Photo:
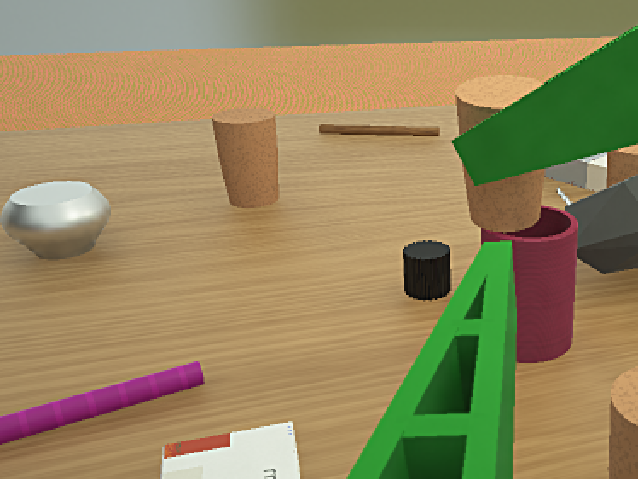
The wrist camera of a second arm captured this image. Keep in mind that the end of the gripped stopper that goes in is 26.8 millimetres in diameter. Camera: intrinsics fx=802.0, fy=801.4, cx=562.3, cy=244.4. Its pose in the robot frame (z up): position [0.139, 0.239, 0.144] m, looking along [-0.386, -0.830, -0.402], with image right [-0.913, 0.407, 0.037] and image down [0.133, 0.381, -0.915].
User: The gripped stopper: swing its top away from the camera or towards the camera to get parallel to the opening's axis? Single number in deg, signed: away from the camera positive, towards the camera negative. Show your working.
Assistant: Tip at x=505, y=214
30 mm back along its center line: x=503, y=129
If it were straight, that would be at x=505, y=125
The difference has a component of 3.3 px towards the camera
At about 0.87 px/mm, that's 3.3 / 0.87 = 3.8 mm
Its top leans asin(3.8 / 30) = 7° that way, so its tip points away from the camera
Answer: 7

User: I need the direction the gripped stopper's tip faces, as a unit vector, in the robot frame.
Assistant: [-0.07, -0.11, -0.99]

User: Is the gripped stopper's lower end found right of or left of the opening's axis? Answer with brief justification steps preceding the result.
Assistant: Tip at x=505, y=214, opening at x=529, y=221
Gap along the axis ≈ 2.5 mm
Pushed straight in, it lands at x=505, y=221
Its miss has a component of 24.6 px left
Scale that way ≈ 3.04 px/mm
Offset = 24.6 / 3.04 = 8.1 mm
Answer: Left

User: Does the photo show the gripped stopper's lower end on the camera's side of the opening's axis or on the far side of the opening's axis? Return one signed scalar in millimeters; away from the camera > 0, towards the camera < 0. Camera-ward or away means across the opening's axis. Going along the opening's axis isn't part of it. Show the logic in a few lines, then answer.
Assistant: Tip at x=505, y=214, opening at x=529, y=221
Gap along the axis ≈ 2.5 mm
Pushed straight in, it lands at x=505, y=221
Its miss has a component of 0.8 px towards the camera
Scale that way ≈ 1.14 px/mm
Offset = 0.8 / 1.14 = 0.7 mm
Answer: -0.7

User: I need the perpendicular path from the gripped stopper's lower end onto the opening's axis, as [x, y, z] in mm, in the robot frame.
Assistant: [-7.8, 2.3, 0.0]

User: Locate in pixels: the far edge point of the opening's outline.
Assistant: x=529, y=206

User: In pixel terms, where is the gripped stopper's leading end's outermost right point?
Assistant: x=539, y=214

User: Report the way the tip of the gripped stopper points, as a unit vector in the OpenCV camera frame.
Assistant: [-0.02, 0.86, 0.52]

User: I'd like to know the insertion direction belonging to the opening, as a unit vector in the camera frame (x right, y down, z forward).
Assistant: [-0.04, 0.92, 0.40]

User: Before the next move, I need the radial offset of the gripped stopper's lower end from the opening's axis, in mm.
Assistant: 8.1 mm
